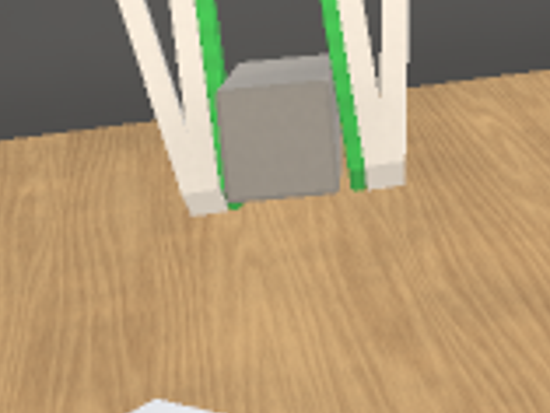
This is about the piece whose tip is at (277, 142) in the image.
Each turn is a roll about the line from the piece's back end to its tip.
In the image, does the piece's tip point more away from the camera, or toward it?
toward
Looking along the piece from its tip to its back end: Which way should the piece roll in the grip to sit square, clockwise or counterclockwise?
counterclockwise
